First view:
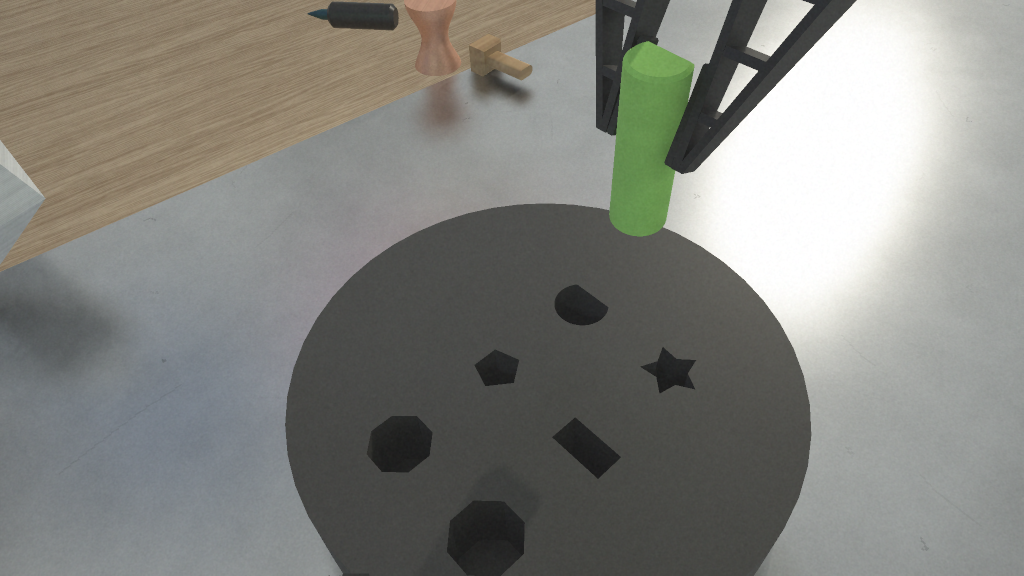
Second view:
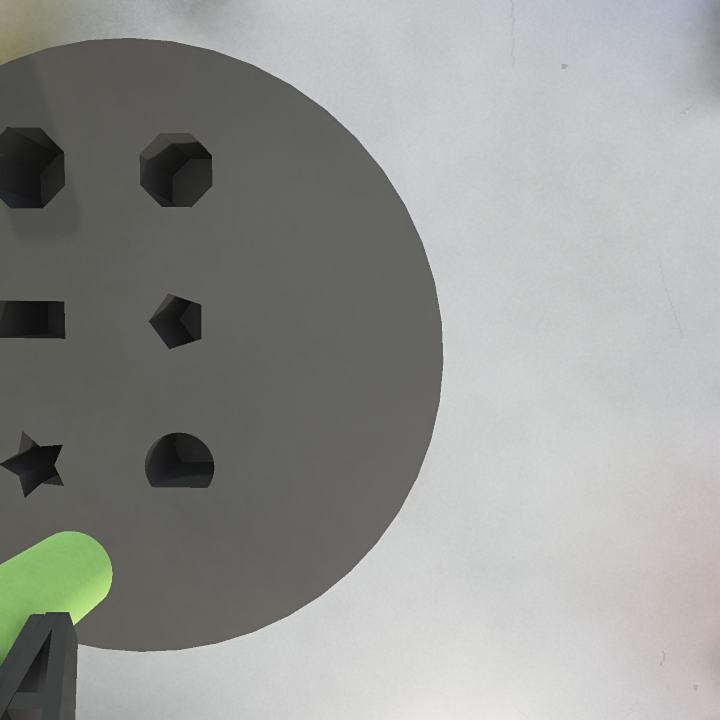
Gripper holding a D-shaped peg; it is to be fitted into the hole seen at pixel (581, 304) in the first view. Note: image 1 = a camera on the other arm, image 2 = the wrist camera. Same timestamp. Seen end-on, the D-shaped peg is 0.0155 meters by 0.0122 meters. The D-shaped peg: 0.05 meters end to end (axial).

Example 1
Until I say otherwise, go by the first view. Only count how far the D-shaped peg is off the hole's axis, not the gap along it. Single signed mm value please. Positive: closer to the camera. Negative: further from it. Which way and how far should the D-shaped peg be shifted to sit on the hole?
2.6
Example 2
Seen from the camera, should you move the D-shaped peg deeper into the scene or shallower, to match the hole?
Shallower
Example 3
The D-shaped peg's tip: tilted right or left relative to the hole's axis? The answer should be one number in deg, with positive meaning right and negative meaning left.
0
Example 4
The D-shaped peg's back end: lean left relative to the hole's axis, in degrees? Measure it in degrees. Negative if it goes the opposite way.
0
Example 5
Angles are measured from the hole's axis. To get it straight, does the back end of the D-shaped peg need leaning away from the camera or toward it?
Away from the camera
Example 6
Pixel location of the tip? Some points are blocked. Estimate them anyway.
(637, 217)
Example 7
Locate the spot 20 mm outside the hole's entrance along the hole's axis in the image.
(584, 259)
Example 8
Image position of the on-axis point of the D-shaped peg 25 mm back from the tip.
(646, 147)
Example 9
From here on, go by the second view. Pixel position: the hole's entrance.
(179, 466)
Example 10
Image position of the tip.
(73, 571)
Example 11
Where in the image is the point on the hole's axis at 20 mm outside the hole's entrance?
(151, 491)
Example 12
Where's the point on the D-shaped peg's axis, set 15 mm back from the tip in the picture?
(26, 605)
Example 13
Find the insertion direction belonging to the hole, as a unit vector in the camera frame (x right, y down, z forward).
[0.00, -0.08, 1.00]
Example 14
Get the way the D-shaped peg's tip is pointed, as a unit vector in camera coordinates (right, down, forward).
[0.04, -0.02, 1.00]
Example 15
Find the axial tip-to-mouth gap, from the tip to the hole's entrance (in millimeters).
35.7 mm
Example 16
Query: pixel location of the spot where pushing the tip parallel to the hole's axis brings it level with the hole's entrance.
(142, 508)
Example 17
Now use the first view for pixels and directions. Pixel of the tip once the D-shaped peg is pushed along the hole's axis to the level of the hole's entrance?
(625, 302)
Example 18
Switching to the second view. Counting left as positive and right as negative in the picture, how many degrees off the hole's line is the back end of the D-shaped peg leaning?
2°
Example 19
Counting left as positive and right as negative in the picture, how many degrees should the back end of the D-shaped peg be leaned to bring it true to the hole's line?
-2°
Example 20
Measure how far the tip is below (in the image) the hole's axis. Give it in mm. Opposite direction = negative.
10.3
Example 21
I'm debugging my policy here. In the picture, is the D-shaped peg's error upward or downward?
Downward
